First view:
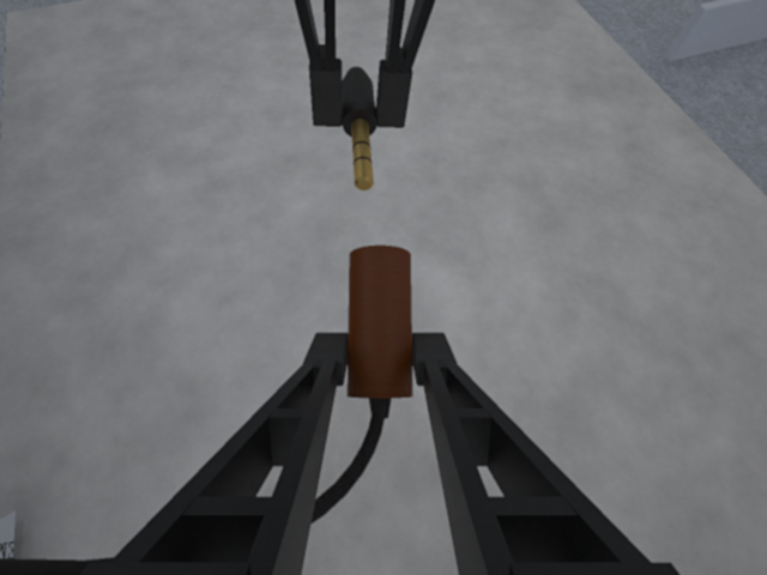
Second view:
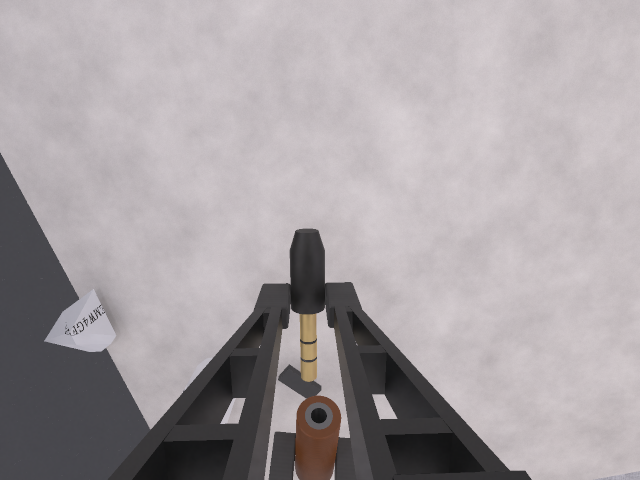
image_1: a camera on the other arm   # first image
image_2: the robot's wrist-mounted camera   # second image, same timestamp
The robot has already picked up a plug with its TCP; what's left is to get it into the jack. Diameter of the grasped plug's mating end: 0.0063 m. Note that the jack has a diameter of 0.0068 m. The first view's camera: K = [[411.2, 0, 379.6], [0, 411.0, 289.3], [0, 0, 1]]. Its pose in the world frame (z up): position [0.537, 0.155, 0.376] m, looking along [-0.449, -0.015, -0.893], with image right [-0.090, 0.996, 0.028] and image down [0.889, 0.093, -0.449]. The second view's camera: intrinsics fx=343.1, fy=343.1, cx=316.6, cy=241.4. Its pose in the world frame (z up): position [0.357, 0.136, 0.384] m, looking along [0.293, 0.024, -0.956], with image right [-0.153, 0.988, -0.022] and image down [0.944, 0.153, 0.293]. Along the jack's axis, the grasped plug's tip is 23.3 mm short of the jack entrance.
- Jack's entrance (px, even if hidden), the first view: (380, 254)
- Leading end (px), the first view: (364, 185)
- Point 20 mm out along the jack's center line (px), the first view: (380, 194)
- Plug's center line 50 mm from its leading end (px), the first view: (357, 90)
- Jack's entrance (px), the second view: (318, 415)
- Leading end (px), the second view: (308, 378)
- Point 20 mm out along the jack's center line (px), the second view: (321, 386)
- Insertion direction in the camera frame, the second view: [-0.05, 0.84, 0.54]
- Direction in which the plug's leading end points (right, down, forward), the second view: [0.01, 0.97, 0.23]
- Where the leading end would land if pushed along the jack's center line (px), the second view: (307, 412)
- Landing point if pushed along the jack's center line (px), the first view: (363, 254)

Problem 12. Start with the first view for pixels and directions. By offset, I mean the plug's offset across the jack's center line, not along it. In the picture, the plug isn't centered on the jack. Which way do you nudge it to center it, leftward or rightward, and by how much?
Rightward, 5 mm

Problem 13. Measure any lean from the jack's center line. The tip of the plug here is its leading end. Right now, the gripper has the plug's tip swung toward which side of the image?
Right

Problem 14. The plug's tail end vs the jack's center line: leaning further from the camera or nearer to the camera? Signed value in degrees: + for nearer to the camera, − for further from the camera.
-18.9

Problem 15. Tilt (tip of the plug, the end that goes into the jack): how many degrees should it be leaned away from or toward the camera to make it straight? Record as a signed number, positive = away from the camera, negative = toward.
18.9°

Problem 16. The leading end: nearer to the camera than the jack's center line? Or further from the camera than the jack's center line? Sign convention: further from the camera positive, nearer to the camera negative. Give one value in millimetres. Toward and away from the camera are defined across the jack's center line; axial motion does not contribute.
1

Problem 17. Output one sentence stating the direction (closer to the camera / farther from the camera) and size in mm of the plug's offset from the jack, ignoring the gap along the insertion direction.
The plug is 1 mm farther from the camera.

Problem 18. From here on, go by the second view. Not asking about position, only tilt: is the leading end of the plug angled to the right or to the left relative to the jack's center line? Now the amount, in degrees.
Right, 4.1 degrees

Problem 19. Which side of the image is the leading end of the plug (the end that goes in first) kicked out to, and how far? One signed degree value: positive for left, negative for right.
-4.1°
